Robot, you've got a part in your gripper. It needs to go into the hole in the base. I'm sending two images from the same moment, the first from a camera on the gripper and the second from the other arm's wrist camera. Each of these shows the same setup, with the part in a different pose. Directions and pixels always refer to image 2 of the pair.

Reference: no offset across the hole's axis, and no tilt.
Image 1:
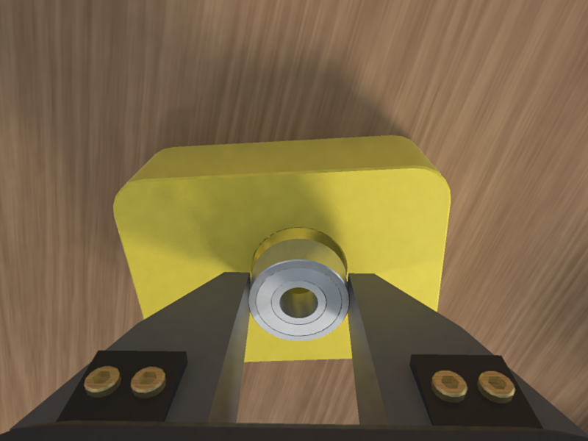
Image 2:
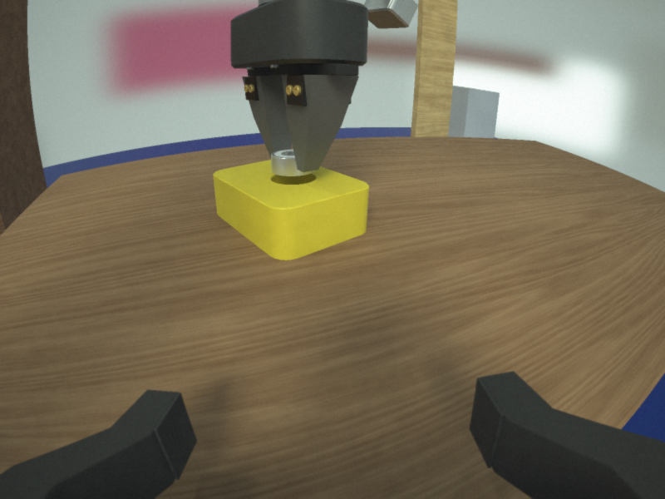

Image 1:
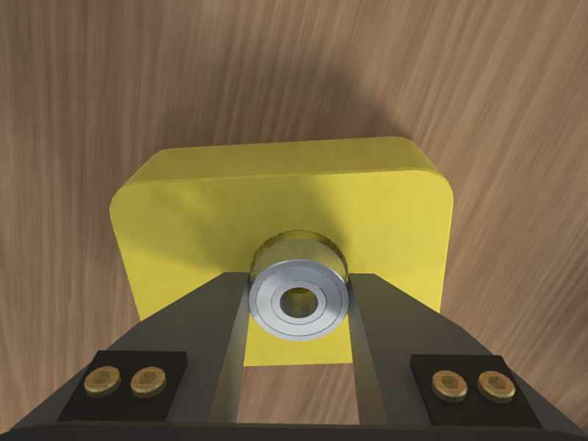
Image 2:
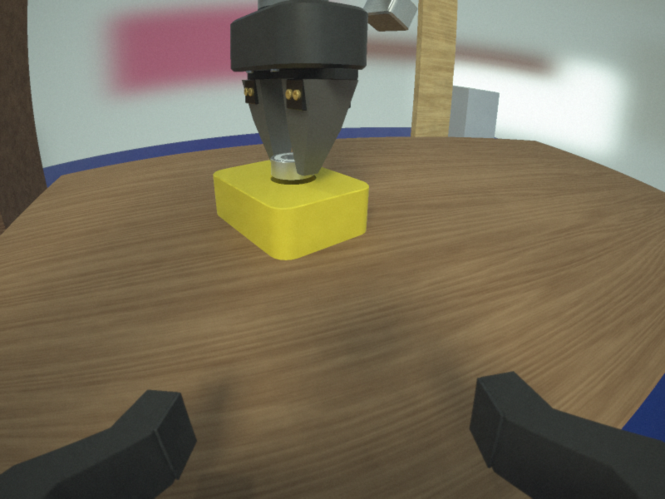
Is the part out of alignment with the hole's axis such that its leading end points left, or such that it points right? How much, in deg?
0°
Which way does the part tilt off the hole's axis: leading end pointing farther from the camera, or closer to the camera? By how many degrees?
0°
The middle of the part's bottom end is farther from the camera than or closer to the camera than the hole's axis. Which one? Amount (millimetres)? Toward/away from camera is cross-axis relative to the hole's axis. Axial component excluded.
Closer, 0.2 mm
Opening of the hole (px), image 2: (293, 177)
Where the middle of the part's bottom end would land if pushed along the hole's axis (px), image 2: (292, 177)
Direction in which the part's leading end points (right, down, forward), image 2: [-0.03, 0.88, 0.48]

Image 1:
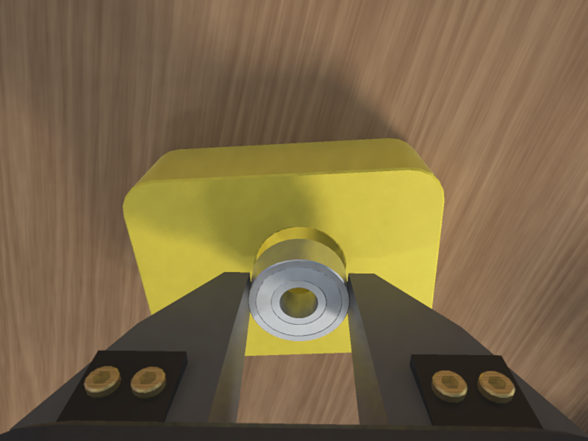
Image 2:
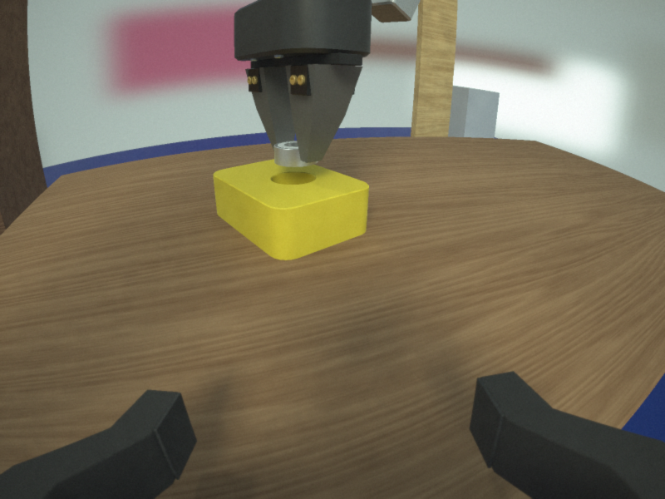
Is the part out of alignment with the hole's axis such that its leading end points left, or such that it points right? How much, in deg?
0°
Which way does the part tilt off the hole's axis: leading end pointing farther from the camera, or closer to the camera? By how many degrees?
0°
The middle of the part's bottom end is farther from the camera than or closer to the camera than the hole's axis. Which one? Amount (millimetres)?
Farther, 1.6 mm
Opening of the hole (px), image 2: (293, 177)
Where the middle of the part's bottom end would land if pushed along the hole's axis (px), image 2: (296, 177)
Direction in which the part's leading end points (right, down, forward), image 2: [-0.02, 0.88, 0.48]
